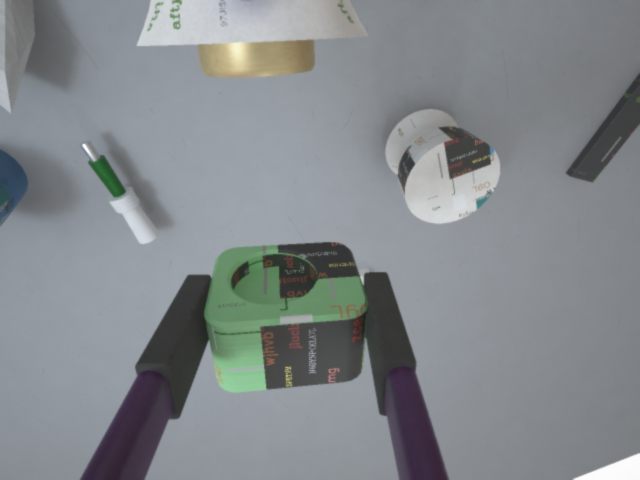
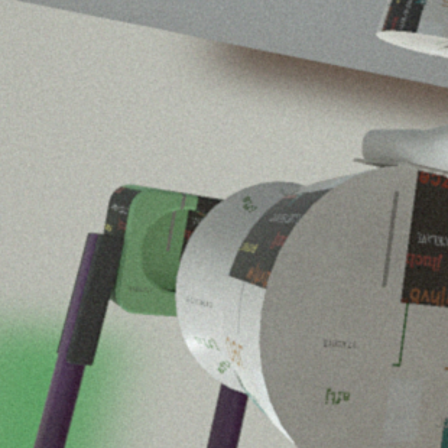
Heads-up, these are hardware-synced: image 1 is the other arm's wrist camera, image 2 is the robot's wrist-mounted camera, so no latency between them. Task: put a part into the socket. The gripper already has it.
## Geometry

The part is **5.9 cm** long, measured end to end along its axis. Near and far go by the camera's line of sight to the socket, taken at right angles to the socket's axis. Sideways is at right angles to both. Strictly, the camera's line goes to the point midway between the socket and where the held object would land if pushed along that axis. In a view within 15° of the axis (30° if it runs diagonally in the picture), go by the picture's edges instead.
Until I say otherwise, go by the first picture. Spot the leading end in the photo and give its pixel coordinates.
(259, 71)

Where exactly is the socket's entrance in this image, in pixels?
(274, 274)

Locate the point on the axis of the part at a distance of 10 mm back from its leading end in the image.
(255, 25)

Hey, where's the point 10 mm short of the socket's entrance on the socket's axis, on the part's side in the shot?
(272, 248)

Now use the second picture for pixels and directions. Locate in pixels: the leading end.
(267, 284)

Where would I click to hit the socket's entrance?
(184, 251)

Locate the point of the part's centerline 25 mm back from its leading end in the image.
(314, 297)

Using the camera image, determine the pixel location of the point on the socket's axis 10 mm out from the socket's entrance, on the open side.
(195, 255)

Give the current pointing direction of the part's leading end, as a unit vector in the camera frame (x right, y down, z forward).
[-0.49, 0.00, 0.87]

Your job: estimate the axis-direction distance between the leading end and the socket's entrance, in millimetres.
61.5 mm

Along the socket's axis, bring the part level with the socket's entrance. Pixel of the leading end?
(184, 251)

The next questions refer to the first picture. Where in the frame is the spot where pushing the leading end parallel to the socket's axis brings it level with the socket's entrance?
(273, 274)

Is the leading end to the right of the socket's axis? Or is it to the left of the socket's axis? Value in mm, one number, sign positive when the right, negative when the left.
-0.1

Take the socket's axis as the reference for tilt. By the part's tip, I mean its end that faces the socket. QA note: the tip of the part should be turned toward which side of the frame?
Left

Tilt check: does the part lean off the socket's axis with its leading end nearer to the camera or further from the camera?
nearer

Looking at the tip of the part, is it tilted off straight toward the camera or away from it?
Toward

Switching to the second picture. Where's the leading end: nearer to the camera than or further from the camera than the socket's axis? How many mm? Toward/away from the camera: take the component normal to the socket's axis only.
nearer, 0.1 mm
